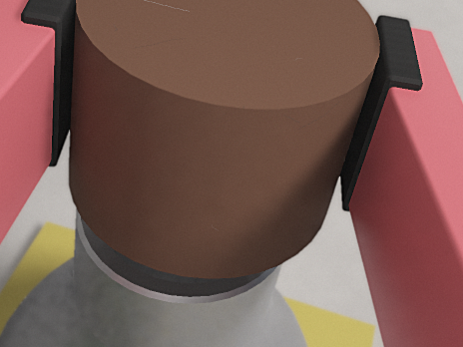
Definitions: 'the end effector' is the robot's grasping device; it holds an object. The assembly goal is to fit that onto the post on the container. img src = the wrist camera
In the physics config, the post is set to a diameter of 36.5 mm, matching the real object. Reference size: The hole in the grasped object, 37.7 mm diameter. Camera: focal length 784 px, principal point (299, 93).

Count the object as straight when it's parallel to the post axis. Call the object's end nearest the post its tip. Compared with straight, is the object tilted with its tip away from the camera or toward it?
It's tilted with its tip toward the camera.
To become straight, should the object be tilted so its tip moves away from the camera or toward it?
It should be tilted so its tip moves away from the camera.
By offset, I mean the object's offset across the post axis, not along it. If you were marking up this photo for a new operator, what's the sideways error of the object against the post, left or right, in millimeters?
Right, 1.5 mm
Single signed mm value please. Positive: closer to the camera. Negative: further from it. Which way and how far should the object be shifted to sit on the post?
-1.3
